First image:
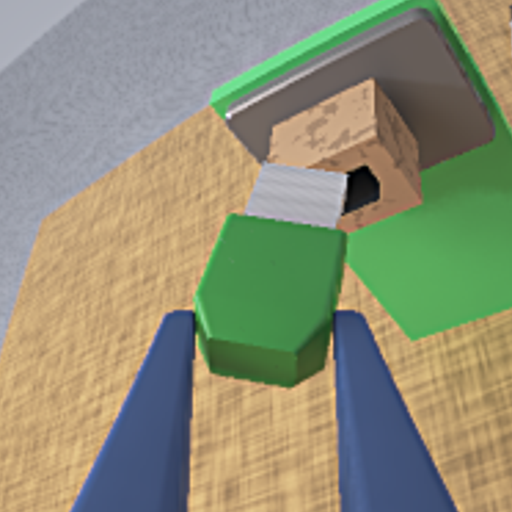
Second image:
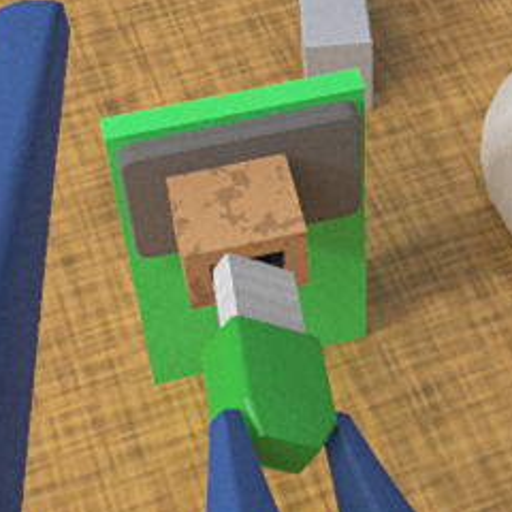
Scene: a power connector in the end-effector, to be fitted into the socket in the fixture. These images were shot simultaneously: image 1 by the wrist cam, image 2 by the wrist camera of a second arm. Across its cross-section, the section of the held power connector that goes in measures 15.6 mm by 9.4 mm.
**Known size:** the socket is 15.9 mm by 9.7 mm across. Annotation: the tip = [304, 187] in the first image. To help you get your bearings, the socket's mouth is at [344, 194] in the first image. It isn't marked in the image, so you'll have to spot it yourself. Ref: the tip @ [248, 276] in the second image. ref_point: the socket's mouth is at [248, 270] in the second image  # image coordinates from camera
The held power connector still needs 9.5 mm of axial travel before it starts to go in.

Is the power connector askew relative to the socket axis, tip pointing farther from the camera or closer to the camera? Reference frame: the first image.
farther
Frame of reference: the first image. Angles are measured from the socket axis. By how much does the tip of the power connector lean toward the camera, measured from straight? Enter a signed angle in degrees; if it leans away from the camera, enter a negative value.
-4°
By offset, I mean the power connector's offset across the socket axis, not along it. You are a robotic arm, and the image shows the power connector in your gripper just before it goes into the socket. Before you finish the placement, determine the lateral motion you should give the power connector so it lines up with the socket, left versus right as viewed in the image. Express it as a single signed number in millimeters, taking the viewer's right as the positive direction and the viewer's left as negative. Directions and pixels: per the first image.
+7.8 mm
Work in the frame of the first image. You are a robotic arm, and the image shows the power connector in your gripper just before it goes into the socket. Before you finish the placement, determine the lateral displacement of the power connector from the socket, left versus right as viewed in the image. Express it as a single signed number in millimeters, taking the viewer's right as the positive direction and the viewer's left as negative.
-7.8 mm
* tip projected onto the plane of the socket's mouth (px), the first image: [307, 156]
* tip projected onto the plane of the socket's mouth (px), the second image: [239, 238]
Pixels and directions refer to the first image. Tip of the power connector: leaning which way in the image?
Right
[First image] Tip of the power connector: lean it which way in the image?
Left
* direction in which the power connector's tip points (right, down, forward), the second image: [-0.19, -0.64, 0.74]
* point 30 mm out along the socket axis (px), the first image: [341, 306]
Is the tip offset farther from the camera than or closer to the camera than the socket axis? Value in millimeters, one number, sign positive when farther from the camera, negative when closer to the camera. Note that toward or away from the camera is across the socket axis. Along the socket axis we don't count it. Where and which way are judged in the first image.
-9.4
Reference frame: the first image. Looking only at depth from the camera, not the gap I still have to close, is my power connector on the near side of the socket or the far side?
It's on the near side.
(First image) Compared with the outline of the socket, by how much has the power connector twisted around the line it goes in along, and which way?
Clockwise, 36°.
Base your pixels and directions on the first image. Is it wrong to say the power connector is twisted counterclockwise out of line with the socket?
Yes
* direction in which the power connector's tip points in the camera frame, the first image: [0.22, -0.73, 0.65]
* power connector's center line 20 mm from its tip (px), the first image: [283, 257]
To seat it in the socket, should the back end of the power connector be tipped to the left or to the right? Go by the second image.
right
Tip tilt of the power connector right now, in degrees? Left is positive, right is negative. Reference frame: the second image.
-3°
